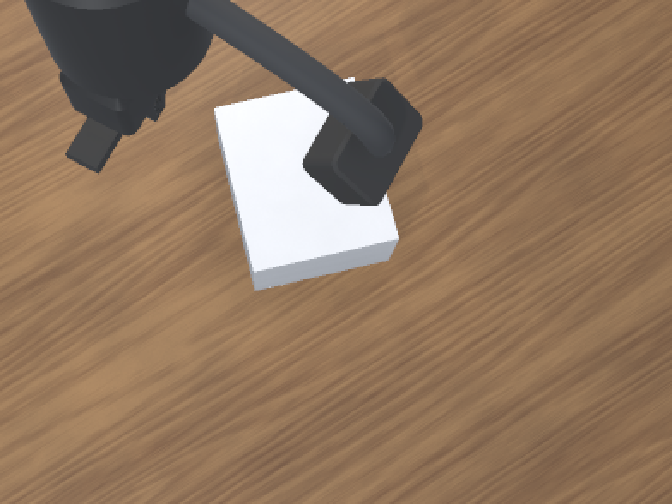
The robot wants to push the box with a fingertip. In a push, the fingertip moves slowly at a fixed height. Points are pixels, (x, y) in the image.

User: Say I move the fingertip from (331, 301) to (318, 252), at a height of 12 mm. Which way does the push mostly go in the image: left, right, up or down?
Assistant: up

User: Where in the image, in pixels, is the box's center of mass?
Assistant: (303, 186)

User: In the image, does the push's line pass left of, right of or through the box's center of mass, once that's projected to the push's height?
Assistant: Through it

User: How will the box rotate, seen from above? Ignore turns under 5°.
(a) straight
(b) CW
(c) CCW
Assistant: a
